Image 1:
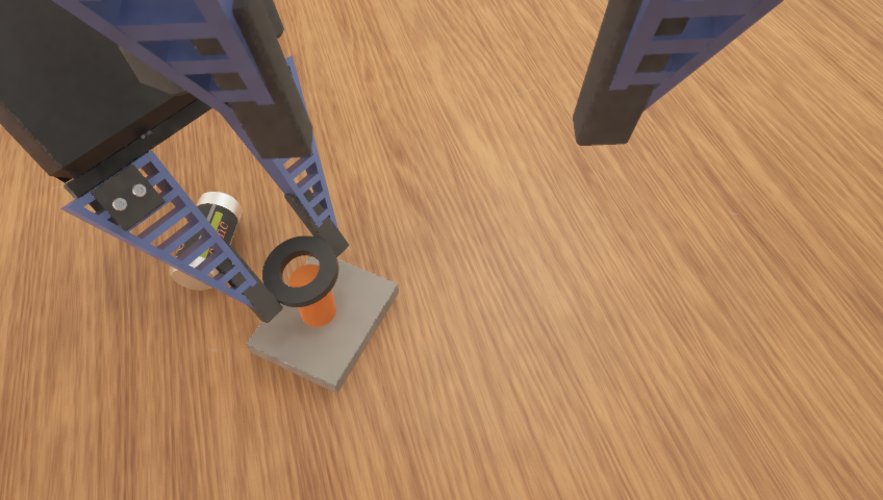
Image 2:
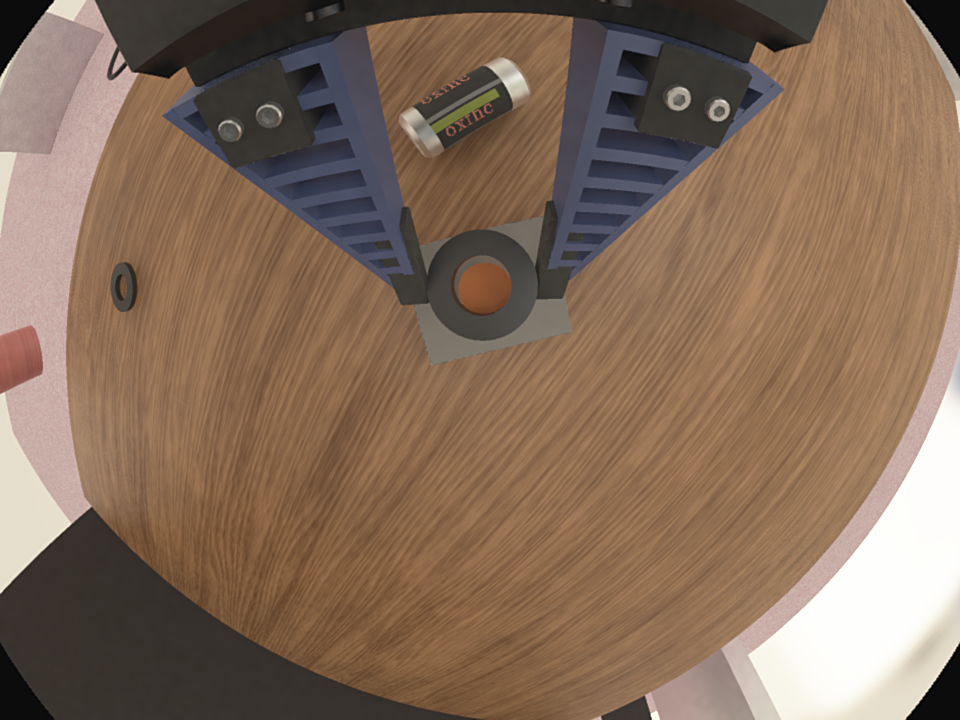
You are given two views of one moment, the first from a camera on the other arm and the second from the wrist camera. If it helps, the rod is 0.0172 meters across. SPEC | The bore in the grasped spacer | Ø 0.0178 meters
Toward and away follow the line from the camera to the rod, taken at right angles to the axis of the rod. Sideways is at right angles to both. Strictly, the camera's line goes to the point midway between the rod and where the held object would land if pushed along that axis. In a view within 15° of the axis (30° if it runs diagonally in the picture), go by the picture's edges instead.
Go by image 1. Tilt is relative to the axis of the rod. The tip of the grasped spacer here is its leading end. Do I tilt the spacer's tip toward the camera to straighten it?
Yes.
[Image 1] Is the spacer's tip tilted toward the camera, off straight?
No.
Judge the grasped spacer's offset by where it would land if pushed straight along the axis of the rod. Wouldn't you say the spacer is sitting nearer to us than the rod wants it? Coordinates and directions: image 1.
No
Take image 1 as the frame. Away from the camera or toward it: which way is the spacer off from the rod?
away
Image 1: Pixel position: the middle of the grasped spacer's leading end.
(302, 273)
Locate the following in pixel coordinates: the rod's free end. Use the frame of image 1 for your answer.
(308, 280)
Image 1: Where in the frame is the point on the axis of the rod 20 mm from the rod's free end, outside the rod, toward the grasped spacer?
(300, 253)
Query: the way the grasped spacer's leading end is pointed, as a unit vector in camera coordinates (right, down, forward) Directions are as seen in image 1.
[0.09, 0.47, 0.88]
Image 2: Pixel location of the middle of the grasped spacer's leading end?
(483, 284)
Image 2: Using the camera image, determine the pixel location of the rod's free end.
(485, 289)
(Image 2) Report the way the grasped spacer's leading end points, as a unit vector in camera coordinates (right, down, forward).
[0.16, -0.28, 0.95]
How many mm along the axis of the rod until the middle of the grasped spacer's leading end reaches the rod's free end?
4.6 mm
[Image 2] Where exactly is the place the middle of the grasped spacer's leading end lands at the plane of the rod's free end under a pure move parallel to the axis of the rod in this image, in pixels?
(483, 283)
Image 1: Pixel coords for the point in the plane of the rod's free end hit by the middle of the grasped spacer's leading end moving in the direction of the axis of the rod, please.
(304, 278)
